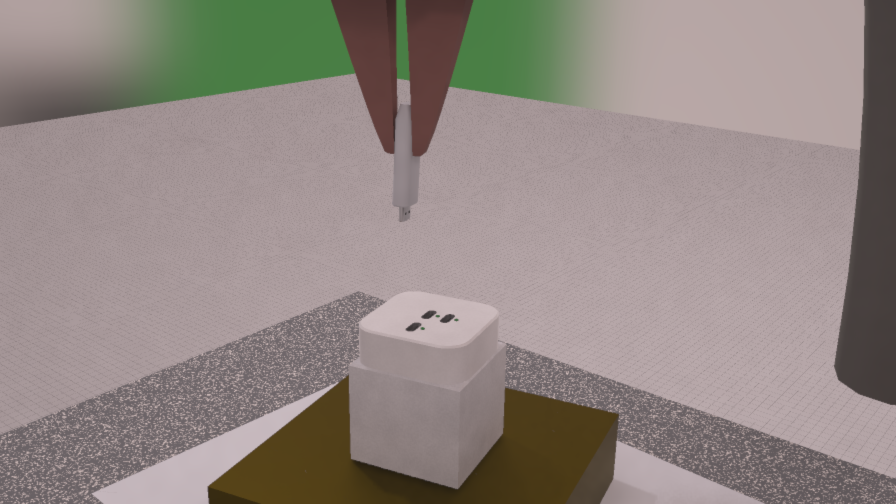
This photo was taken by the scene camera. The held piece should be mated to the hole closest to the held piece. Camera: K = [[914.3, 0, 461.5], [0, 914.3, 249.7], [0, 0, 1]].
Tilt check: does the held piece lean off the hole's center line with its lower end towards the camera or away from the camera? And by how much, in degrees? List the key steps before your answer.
Lower end at [404, 220]
30 mm back along its center line: [407, 149]
If it were straight, that would be at [404, 149]
The difference has a component of 0.9 px away from the camera
At about 0.57 px/mm, that's 0.9 / 0.57 = 1.6 mm
Its top leans asin(1.6 / 30) = 3° that way, so its lower end points towards the camera
So: Towards, 3°

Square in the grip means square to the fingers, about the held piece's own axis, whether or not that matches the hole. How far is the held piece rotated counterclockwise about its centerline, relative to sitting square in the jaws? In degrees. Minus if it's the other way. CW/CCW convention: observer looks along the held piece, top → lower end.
0

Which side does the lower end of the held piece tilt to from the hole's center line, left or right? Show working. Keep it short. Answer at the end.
Lower end at [404, 220]
30 mm back along its center line: [407, 149]
If it were straight, that would be at [404, 149]
The difference has a component of 3.4 px right
At about 2.45 px/mm, that's 3.4 / 2.45 = 1.4 mm
Its top leans asin(1.4 / 30) = 3° that way, so its lower end points left
So: Left

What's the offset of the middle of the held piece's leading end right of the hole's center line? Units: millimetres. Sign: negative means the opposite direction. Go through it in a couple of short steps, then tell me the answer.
Lower end at [404, 220], hole at [413, 327]
Gap along the axis ≈ 50.4 mm
Pushed straight in, it lands at [404, 329]
Its miss has a component of 9.0 px left
Scale that way ≈ 2.28 px/mm
Offset = 9.0 / 2.28 = 3.9 mm
So: -3.9

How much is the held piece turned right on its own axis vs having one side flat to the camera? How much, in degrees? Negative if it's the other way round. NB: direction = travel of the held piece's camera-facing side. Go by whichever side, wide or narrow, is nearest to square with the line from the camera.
-23
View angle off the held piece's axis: 75°
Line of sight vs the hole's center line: 66°
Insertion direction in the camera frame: [-0.02, 0.94, 0.34]
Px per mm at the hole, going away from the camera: 0.9
